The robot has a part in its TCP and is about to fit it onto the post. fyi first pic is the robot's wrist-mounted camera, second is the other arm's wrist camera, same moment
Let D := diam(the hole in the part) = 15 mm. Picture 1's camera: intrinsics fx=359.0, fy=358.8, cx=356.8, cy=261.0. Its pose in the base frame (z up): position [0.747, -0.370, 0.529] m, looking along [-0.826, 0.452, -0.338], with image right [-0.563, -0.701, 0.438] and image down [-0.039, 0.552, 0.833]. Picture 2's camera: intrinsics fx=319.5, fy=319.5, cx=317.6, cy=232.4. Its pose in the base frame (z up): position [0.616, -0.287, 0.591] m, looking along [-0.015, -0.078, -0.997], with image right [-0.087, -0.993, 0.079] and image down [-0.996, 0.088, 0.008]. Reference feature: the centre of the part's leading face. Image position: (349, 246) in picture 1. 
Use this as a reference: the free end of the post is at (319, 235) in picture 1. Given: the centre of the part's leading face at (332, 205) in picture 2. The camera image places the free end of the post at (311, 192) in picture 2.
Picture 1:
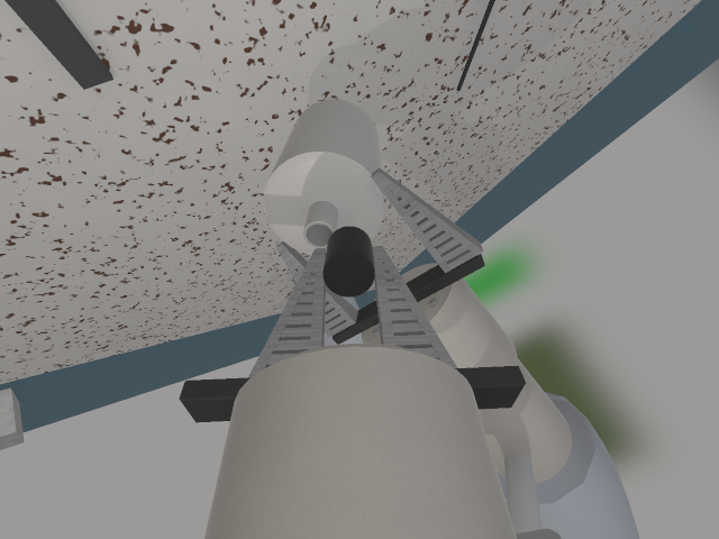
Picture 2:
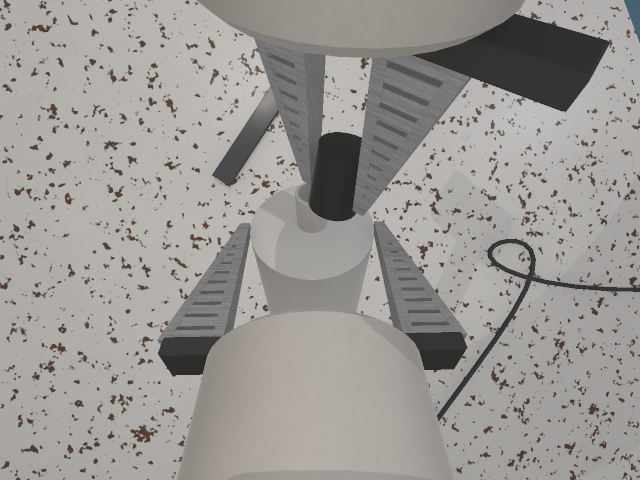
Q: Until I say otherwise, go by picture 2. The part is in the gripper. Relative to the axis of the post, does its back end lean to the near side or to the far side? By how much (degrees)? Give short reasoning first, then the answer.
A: Leading end at (332, 205)
20 mm back along its center line: (343, 158)
If it were straight, that would be at (335, 163)
The difference has a component of 5.7 px to the far side
At about 1.94 px/mm, that's 5.7 / 1.94 = 2.9 mm
Its back end leans asin(2.9 / 20) = 8° that way, so its leading end points to the near side
Answer: far side, 8°
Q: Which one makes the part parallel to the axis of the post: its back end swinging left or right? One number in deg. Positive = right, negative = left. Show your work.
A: Leading end at (332, 205)
20 mm back along its center line: (343, 158)
If it were straight, that would be at (335, 163)
The difference has a component of 8.8 px right
At about 3.03 px/mm, that's 8.8 / 3.03 = 2.9 mm
Its back end leans asin(2.9 / 20) = 8° that way, so its leading end points left
Answer: -8
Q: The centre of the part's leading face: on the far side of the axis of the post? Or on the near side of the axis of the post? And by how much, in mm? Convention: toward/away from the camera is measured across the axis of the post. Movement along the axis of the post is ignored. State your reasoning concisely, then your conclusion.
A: Picture 2: leading end at (332, 205), post at (311, 192)
Picture 1: leading end at (349, 246), post at (319, 235)
Let g be the gap along the axis, d the offset away from picture 2's camera, and s the offset to the right in picture 2
s ≈ 8.3 mm
In picture 2 it looks -4.8 mm out along the axis: 0.72 g + 0.7 d - 0.03 s = -4.8
In picture 1 it looks 2.3 mm out along the axis: 0.57 g - 0.53 d - 0.62 s = 2.3
Solving: g = 3.6 mm, d = -10.2 mm
Answer: near side, 10.2 mm
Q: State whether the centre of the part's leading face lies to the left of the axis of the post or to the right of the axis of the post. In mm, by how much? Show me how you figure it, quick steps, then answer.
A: Leading end at (332, 205), post at (311, 192)
Gap along the axis ≈ 3.6 mm
Pushed straight on, it lands at (332, 211)
Its miss has a component of 20.9 px right
Scale that way ≈ 2.53 px/mm
Offset = 20.9 / 2.53 = 8.3 mm
Answer: right, 8.3 mm
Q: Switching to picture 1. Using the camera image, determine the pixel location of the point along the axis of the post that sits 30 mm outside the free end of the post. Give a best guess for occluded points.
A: (311, 282)
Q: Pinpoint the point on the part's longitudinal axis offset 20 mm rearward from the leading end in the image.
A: (349, 268)
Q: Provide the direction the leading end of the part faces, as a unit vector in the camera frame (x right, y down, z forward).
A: [-0.01, -0.45, 0.89]
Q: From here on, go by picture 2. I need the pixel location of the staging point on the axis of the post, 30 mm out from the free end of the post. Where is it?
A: (311, 127)
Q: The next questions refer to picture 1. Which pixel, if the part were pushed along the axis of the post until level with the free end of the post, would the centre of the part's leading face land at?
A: (349, 241)
